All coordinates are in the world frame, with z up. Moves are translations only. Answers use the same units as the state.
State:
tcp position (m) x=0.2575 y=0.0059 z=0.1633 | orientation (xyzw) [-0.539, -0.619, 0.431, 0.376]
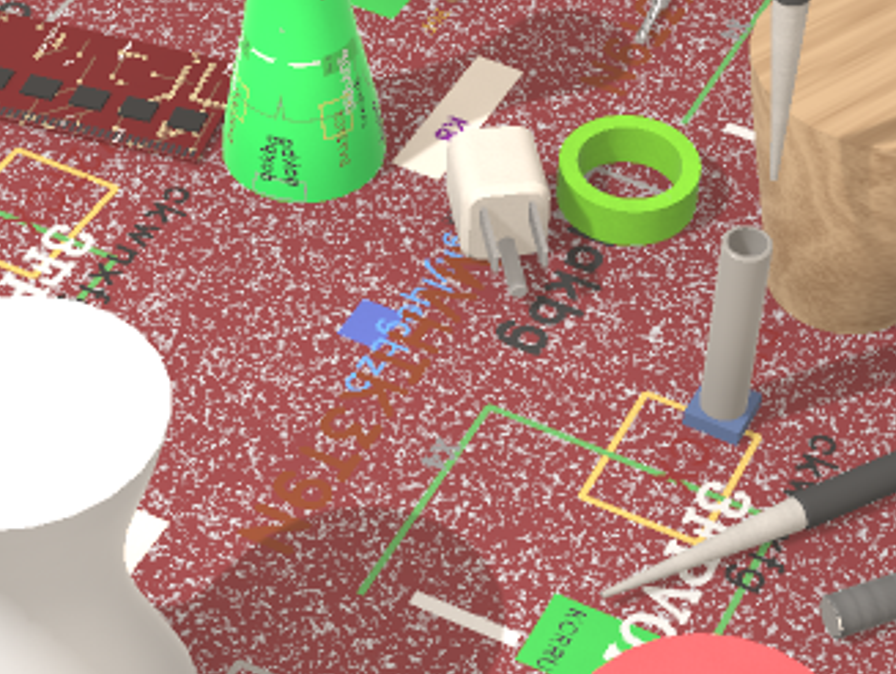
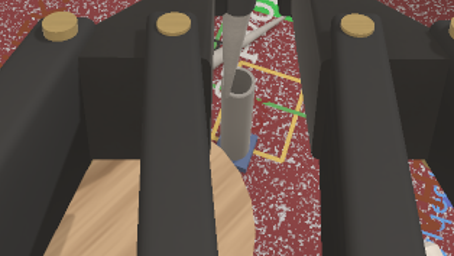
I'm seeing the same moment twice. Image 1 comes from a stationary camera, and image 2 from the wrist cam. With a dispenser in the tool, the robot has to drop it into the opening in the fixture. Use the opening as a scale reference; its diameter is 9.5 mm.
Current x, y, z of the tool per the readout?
x=0.2575 y=0.0059 z=0.1633
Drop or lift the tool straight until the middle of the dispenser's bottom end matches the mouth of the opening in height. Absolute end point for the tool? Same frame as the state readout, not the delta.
x=0.2575 y=0.0059 z=0.1526
